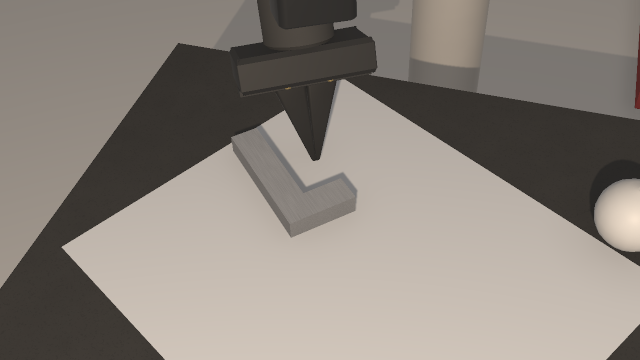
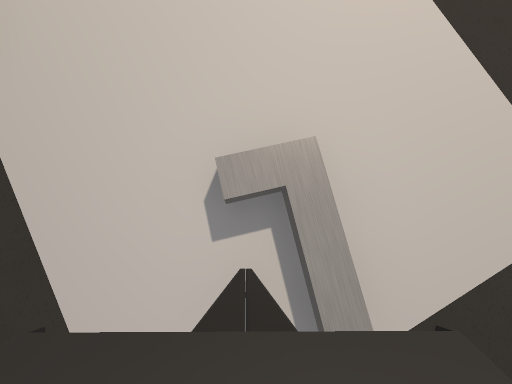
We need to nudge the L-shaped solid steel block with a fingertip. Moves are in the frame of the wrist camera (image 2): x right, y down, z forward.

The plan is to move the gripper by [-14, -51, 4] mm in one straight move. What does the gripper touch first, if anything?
The L-shaped solid steel block

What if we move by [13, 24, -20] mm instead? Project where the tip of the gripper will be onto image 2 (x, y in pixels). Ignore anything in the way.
[271, 337]

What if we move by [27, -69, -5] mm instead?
[297, 142]

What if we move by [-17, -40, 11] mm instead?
[218, 198]
